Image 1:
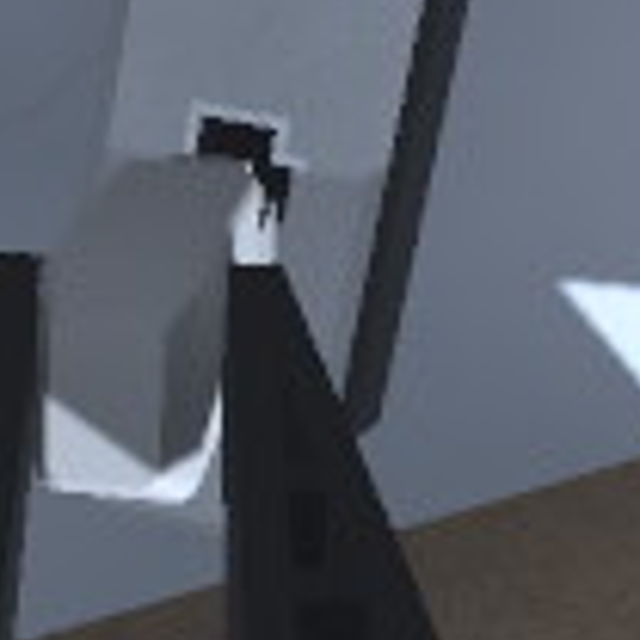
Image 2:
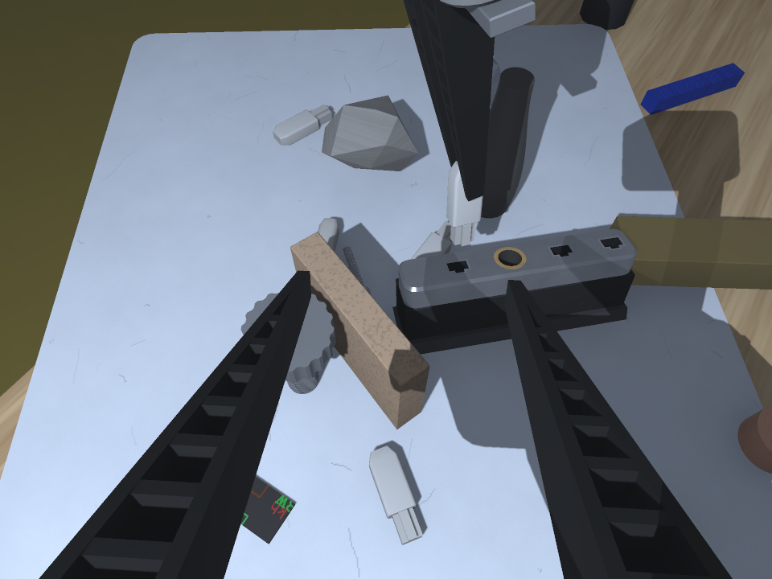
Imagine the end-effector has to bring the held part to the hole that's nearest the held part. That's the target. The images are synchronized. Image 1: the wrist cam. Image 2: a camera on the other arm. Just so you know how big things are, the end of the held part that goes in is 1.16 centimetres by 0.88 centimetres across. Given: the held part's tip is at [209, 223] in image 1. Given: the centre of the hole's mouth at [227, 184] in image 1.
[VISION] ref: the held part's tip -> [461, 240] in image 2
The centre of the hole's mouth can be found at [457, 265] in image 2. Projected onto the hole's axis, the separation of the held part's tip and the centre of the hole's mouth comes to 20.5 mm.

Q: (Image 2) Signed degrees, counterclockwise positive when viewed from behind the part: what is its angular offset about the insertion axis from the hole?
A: +7
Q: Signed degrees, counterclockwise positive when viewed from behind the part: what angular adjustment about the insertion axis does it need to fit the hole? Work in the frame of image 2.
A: -7
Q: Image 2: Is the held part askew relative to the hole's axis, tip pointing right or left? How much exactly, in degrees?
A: right, 1 deg
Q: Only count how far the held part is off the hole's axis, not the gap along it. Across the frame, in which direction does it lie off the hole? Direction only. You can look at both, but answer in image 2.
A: right
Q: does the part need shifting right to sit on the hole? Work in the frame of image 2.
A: no
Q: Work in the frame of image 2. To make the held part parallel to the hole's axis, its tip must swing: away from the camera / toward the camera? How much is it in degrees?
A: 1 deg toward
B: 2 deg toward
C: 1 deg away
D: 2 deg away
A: D
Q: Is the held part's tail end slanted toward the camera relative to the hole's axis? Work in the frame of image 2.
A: no
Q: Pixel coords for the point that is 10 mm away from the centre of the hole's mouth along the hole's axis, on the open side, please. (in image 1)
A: [217, 209]
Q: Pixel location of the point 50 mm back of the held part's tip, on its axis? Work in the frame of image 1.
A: [105, 401]
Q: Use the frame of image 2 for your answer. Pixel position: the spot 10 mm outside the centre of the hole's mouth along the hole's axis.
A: [458, 253]
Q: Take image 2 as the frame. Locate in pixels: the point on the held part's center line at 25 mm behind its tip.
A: [464, 204]
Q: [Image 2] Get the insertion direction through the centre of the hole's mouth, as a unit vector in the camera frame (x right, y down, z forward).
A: [0.03, 0.69, 0.72]
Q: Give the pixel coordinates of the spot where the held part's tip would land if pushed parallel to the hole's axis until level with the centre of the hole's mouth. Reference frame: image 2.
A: [459, 265]
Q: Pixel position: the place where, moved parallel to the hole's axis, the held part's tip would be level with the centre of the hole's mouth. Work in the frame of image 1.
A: [230, 171]
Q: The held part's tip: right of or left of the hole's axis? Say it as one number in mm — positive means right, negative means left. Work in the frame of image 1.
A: 0
